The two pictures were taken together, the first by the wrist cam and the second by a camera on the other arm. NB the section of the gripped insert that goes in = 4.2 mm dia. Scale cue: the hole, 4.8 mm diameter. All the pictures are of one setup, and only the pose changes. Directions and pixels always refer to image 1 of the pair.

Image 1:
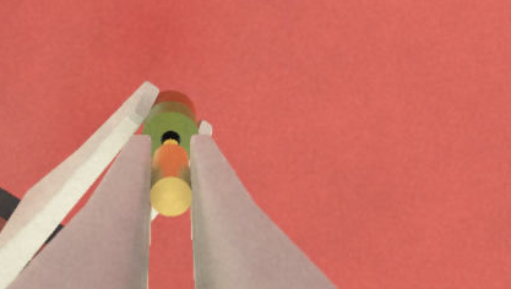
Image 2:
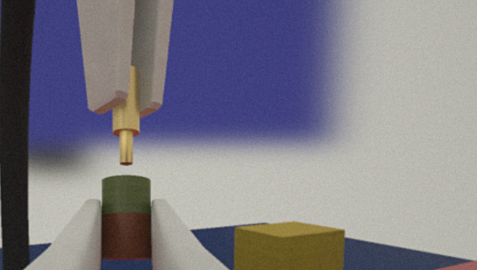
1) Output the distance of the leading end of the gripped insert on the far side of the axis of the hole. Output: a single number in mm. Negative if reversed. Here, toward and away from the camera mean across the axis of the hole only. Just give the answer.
0
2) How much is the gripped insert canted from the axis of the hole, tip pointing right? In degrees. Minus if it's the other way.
0
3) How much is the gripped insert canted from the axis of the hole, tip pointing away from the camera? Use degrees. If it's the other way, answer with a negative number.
0

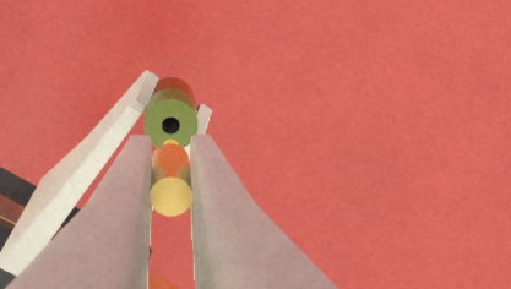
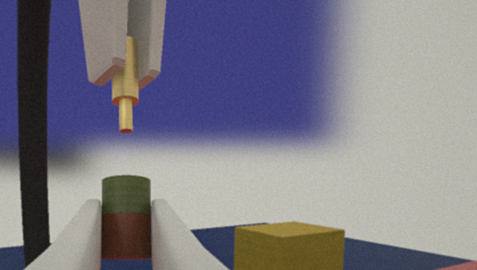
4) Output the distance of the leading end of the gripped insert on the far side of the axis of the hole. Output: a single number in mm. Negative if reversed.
0
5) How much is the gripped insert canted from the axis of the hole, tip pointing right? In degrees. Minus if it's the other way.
0
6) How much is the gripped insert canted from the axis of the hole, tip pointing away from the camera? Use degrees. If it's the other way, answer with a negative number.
2
